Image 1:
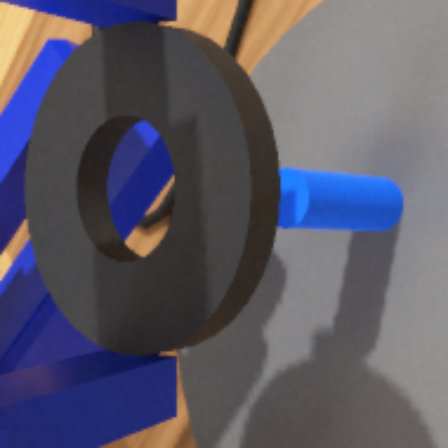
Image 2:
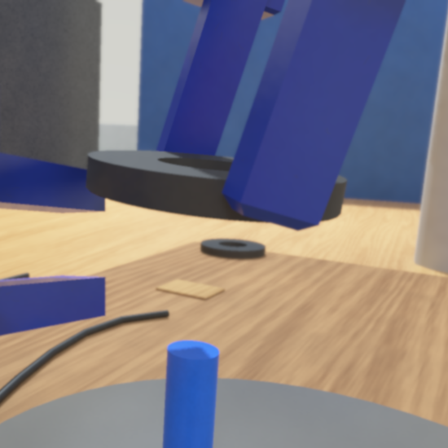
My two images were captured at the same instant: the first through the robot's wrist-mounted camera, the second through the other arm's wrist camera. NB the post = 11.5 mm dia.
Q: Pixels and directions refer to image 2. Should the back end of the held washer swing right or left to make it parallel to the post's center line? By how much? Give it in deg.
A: left, 4 degrees

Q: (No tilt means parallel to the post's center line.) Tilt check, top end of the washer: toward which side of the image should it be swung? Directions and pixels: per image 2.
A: Left

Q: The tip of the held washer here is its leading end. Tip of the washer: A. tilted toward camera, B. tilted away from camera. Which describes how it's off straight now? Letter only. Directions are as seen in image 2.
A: B

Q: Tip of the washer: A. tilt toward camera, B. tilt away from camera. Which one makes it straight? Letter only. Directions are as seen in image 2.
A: A

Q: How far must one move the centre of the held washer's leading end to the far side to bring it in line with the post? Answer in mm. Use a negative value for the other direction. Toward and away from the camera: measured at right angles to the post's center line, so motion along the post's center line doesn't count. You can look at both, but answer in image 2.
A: -0.4
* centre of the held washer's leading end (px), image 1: (154,188)
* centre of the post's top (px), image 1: (285,198)
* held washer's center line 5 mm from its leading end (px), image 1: (131,188)
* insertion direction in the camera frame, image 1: [0.75, 0.05, 0.66]
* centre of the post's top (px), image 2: (193,349)
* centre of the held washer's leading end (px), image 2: (208,196)
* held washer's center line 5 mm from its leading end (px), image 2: (211,173)
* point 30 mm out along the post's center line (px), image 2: (200,216)
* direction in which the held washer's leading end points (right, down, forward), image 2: [-0.08, 0.97, 0.24]
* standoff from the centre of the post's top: 34.2 mm
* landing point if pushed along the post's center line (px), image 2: (199,349)
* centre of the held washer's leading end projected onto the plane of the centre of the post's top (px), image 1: (291,197)

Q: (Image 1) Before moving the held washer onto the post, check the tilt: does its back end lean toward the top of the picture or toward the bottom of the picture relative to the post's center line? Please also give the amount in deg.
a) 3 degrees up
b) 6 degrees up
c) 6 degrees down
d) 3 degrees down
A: d
